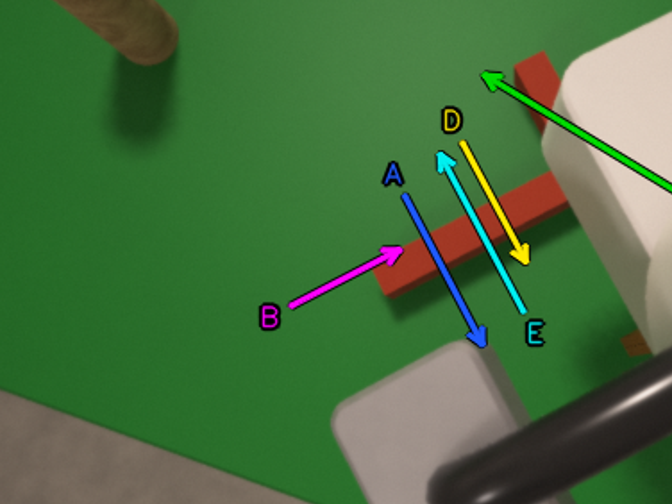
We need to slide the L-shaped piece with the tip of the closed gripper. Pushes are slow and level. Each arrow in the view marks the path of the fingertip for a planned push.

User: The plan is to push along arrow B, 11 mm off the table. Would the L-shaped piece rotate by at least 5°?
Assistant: No.
